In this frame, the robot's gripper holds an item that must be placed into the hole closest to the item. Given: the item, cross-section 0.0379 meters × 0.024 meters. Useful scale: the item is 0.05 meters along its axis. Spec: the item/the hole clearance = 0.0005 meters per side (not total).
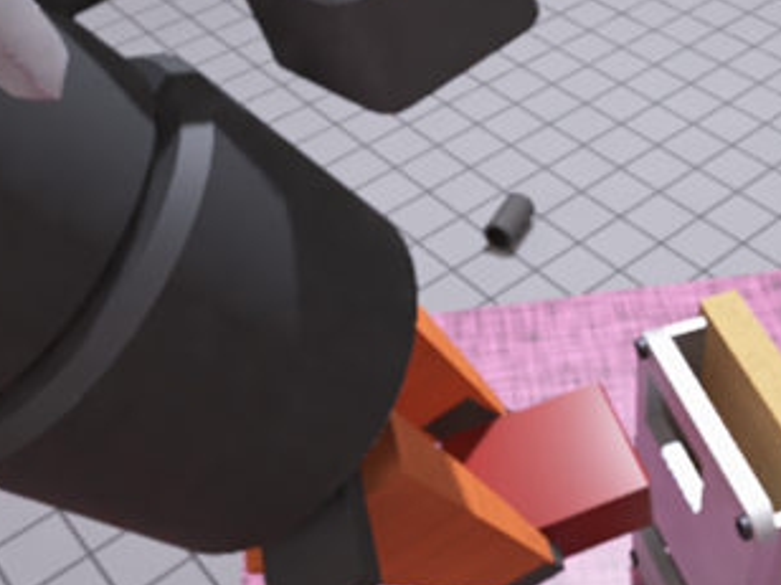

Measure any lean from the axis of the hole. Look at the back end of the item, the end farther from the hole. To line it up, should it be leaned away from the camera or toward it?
Toward it
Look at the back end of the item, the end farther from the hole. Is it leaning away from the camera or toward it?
Away
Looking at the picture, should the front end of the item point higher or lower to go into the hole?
lower
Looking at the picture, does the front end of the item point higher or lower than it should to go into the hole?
higher
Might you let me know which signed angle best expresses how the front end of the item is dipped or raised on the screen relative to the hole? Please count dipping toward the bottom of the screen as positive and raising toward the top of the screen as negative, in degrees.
-4°
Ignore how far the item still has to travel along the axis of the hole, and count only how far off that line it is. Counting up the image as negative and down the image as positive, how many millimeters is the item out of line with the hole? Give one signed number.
-1.1 mm
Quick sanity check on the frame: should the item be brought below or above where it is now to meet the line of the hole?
Below
